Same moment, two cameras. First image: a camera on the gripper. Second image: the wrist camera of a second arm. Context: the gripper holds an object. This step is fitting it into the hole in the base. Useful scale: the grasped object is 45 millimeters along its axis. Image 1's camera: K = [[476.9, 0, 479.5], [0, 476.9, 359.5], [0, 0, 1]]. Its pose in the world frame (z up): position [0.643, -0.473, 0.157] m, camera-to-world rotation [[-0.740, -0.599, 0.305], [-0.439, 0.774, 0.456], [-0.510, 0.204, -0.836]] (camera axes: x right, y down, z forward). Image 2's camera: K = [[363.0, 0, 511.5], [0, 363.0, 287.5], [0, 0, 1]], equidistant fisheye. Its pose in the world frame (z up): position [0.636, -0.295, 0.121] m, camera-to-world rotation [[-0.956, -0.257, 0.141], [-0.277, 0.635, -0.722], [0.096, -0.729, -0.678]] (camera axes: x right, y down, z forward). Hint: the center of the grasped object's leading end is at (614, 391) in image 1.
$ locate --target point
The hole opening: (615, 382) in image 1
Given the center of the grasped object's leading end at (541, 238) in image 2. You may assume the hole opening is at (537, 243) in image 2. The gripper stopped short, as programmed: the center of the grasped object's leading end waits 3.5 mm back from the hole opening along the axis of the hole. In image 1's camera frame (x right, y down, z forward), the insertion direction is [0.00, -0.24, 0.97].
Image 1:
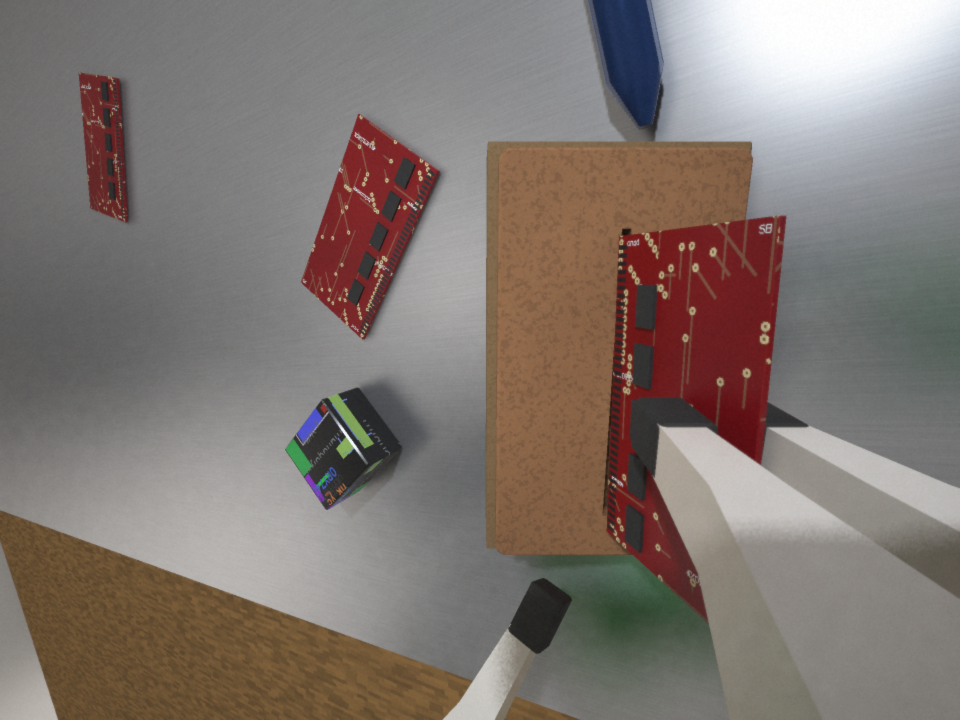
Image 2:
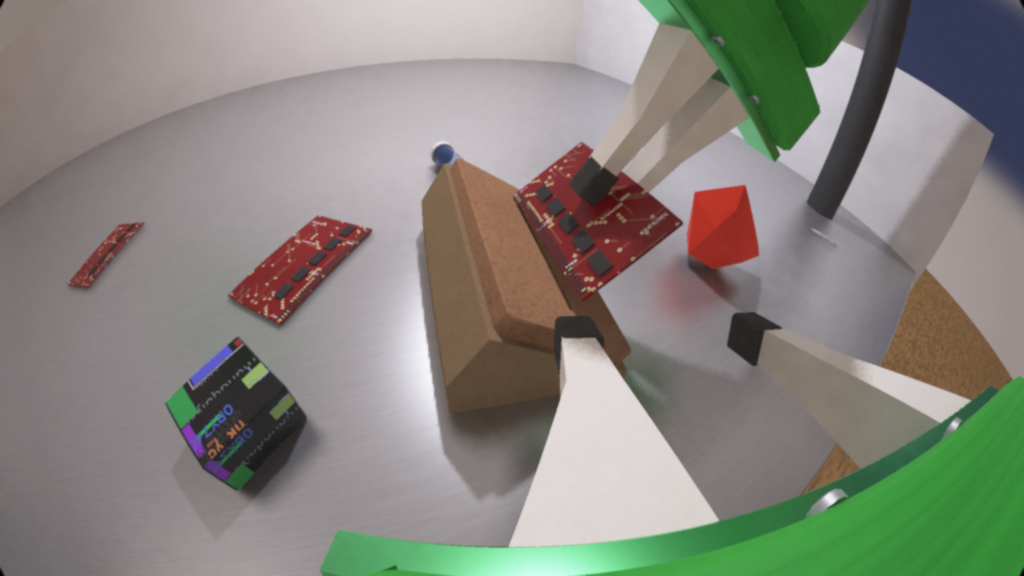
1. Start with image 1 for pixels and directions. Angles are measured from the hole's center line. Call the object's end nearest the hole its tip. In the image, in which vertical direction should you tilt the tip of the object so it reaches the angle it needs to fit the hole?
Up
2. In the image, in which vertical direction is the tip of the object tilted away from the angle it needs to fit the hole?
Down
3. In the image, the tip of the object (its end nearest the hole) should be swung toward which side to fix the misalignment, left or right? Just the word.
right
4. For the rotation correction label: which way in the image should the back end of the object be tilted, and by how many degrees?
Left, 18°
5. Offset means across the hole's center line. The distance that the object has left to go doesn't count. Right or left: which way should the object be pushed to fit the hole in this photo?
It should be pushed to the right.
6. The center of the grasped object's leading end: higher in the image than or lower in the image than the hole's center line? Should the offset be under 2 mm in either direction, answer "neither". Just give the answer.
neither
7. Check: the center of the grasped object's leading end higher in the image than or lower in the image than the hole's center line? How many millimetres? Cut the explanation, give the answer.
Lower, 1.5 mm
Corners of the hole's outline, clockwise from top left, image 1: (621, 232), (631, 232), (611, 512), (602, 512)
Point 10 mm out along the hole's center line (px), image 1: (626, 393)
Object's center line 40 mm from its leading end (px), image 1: (735, 440)
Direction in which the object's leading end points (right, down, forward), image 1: [-0.31, -0.17, 0.94]
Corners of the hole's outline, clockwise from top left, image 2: (512, 197), (516, 199), (573, 309), (568, 307)
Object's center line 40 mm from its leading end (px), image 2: (614, 181)
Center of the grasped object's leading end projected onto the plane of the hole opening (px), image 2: (536, 244)
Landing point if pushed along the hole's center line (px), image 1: (611, 387)
